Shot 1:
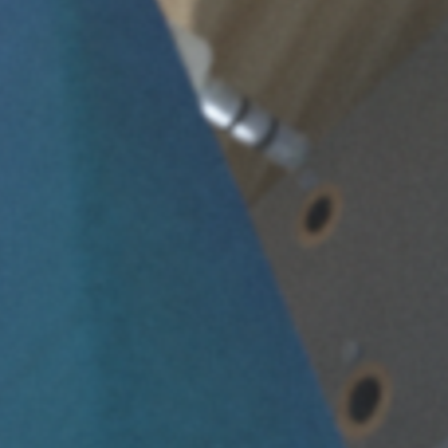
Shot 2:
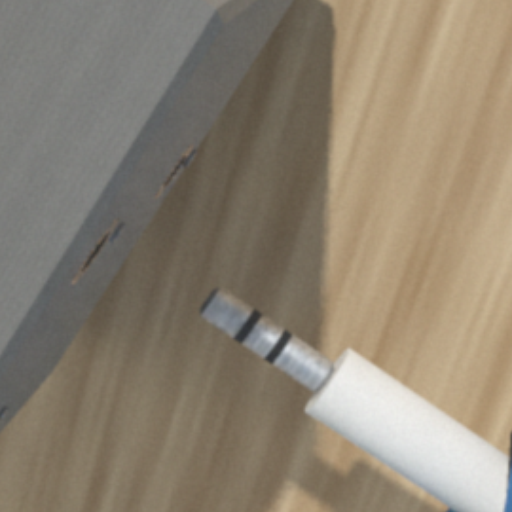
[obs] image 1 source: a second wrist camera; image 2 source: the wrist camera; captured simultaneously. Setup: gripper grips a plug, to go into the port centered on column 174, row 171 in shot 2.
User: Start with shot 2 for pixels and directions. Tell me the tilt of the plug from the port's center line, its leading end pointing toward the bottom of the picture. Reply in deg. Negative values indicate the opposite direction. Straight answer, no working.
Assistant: -1

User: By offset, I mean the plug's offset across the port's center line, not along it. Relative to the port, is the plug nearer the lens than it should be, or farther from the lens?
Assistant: Nearer

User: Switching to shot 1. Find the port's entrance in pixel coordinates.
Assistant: (318, 214)

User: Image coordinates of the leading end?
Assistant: (301, 155)

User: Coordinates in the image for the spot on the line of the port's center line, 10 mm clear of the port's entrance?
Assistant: (238, 165)

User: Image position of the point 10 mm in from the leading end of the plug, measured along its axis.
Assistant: (216, 100)

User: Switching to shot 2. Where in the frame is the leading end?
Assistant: (206, 298)

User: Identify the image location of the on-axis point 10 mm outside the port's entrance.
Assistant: (262, 230)

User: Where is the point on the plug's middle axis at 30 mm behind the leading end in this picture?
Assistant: (458, 468)

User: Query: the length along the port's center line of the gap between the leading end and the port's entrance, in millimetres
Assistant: 9.3 mm

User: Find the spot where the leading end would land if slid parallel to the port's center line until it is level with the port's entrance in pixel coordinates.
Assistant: (122, 243)

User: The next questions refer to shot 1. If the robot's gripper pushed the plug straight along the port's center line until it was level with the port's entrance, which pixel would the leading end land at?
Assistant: (378, 203)

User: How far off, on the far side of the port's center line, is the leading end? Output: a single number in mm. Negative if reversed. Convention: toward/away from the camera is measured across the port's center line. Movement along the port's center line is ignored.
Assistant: -7.6

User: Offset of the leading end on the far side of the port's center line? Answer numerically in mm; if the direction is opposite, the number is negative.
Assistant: -7.6
